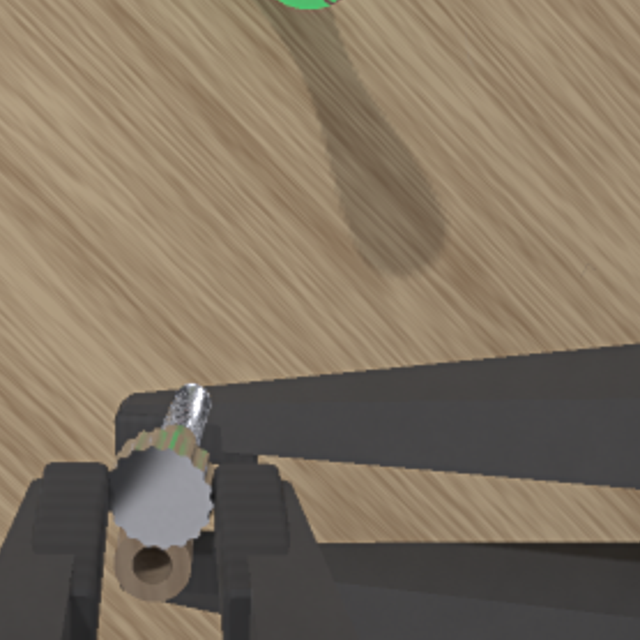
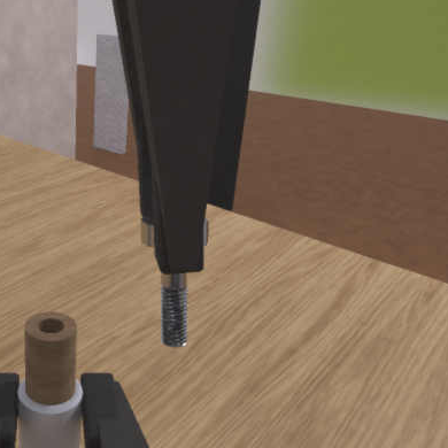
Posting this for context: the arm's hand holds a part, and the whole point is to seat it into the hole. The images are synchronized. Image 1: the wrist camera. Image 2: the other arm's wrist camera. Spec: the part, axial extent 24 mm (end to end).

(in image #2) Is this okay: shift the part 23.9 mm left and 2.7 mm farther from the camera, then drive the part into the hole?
No. Tilt the part's rear end 3.6 deg right and 6.8 deg closer to the camera, pivoting on its tip. Then make that move, and guide it straight in.
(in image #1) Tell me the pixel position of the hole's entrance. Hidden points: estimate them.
(152, 565)
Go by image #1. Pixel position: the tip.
(192, 400)
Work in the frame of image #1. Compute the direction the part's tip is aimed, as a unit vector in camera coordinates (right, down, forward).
[0.18, -0.16, 0.97]
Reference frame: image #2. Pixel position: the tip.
(173, 341)
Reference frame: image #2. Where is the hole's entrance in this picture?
(50, 325)
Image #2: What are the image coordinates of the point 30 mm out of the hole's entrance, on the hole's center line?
(52, 182)
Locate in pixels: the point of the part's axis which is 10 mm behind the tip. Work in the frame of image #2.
(173, 291)
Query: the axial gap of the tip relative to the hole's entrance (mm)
0.5
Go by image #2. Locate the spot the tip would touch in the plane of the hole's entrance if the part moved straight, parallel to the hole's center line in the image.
(173, 343)
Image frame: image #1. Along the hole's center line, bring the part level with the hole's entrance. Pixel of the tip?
(193, 398)
